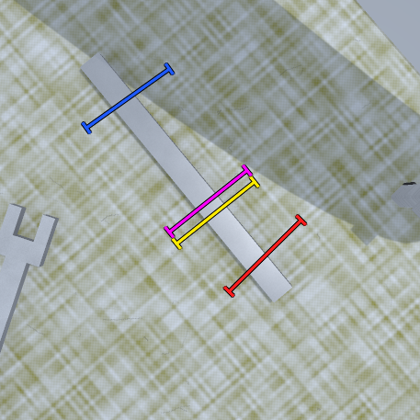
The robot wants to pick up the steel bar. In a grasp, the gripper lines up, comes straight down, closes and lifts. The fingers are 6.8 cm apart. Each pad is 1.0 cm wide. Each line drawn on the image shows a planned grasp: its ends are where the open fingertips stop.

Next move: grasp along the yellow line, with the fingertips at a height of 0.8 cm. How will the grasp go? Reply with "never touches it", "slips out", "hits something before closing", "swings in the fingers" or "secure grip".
secure grip
